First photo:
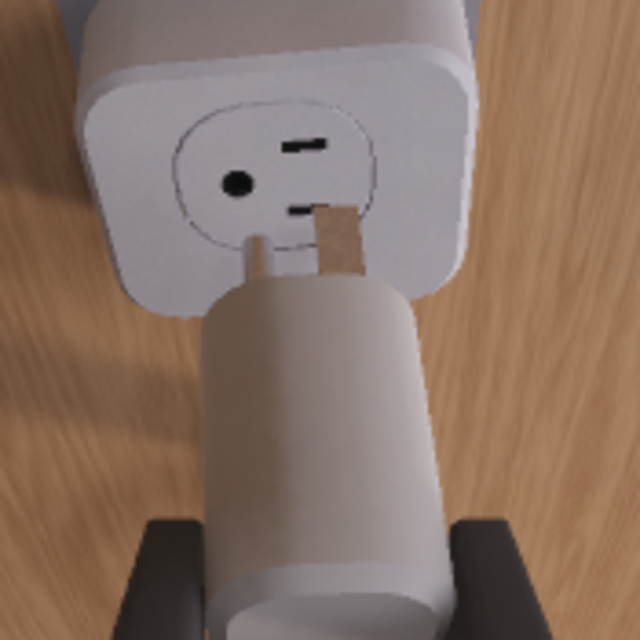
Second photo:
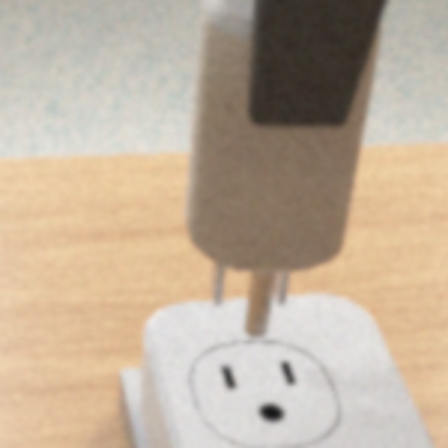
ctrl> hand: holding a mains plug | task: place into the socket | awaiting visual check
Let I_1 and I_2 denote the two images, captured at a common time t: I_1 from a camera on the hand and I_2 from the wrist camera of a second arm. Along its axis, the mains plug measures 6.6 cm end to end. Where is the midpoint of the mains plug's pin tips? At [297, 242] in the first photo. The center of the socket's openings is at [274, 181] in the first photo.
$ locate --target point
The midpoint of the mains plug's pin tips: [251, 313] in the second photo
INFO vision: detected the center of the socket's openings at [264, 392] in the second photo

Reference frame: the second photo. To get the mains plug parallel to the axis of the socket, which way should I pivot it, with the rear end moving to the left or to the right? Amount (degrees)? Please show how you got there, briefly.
Leading end at [251, 313]
30 mm back along its center line: [268, 183]
If it were straight, that would be at [269, 185]
The difference has a component of 1.7 px to the left
At about 5.55 px/mm, that's 1.7 / 5.55 = 0.3 mm
Its rear end leans asin(0.3 / 30) = 1° that way, so its leading end points to the right
So: Right, 1°

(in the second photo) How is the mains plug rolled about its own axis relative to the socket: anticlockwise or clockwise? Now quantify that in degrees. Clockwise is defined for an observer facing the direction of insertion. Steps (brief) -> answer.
Across its leading end, its midline runs from [215, 313] to [286, 312]
Matched to the socket, that would run from [215, 315] to [286, 310]
So it's rolled about 5° clockwise
So: Clockwise, 5°

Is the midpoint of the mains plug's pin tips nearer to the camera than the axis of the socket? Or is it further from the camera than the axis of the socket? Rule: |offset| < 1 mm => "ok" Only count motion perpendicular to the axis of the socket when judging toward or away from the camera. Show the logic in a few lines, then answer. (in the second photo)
The second photo: leading end at [251, 313], socket at [264, 392]
The first photo: leading end at [297, 242], socket at [274, 181]
Let g be the gap along the axis, d the offset away from the second photo's camera, and s the offset to the right in the second photo
s ≈ -5.0 mm
In the second photo it looks 14.8 mm out along the axis: 0.74 g + 0.68 d + 0.01 s = 14.8
In the first photo it looks 3.2 mm across the axis (right is positive): 0.96 d - 0.28 s = 3.2
Solving: g = 18.3 mm, d = 1.9 mm
So: Further

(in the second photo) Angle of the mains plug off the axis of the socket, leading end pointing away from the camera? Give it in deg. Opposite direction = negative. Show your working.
Leading end at [251, 313]
30 mm back along its center line: [268, 183]
If it were straight, that would be at [269, 185]
The difference has a component of 2.5 px further from the camera
At about 3.02 px/mm, that's 2.5 / 3.02 = 0.8 mm
Its rear end leans asin(0.8 / 30) = 2° that way, so its leading end points nearer to the camera
So: -2

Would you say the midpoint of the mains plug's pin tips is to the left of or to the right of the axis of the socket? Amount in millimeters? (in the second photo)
Left, 5.0 mm

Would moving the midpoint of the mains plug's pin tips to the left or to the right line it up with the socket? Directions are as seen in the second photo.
Right
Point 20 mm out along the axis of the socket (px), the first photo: [276, 272]
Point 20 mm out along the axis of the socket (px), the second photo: [276, 316]
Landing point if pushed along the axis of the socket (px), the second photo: [241, 382]
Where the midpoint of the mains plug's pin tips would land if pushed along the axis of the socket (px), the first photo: [294, 158]
